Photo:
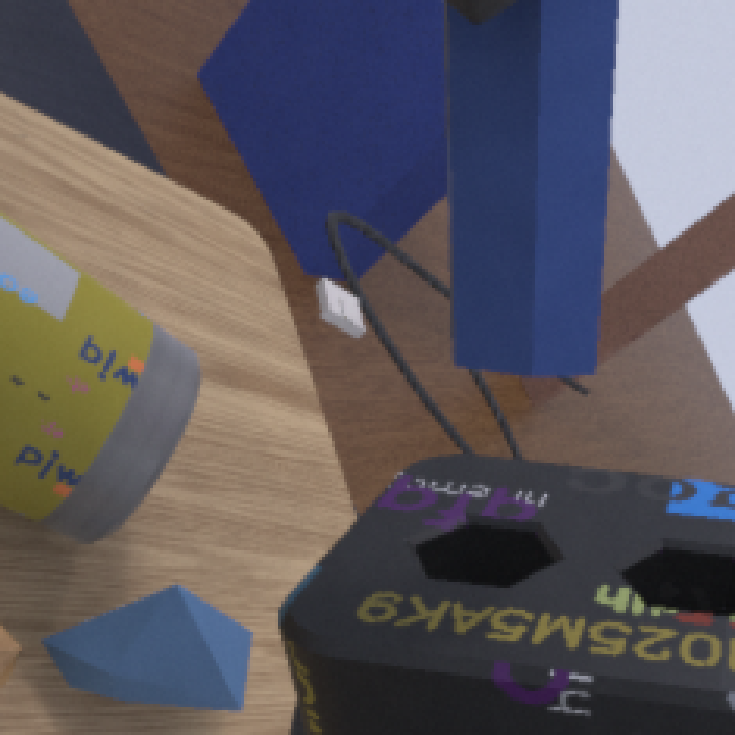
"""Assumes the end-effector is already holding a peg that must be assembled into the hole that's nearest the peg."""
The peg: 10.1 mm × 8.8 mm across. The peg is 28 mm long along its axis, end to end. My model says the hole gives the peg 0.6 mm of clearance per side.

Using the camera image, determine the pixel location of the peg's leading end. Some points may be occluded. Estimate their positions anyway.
[522, 365]
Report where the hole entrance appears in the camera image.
[484, 548]
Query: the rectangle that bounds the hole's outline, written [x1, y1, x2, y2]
[414, 517, 554, 582]
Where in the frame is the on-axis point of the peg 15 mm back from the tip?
[527, 66]
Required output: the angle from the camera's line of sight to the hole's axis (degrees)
62.9°
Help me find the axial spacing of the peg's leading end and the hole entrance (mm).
14.0 mm
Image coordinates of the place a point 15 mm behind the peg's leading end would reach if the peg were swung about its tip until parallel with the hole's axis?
[516, 61]
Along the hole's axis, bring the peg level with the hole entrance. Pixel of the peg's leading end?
[525, 562]
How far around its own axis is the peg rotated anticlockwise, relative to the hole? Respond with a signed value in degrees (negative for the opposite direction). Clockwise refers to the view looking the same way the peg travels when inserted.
-9.7
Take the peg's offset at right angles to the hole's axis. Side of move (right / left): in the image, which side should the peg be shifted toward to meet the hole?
Left
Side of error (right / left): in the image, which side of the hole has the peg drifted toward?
Right
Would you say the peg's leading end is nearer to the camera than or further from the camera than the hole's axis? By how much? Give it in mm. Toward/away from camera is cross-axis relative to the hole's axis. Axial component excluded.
nearer, 2.2 mm
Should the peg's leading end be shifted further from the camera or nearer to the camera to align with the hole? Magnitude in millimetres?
further, 2.2 mm
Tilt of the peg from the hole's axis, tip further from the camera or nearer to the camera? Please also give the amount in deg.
nearer, 8.9°
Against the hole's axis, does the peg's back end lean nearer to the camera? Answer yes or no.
no
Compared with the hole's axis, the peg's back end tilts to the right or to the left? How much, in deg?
right, 2.6°
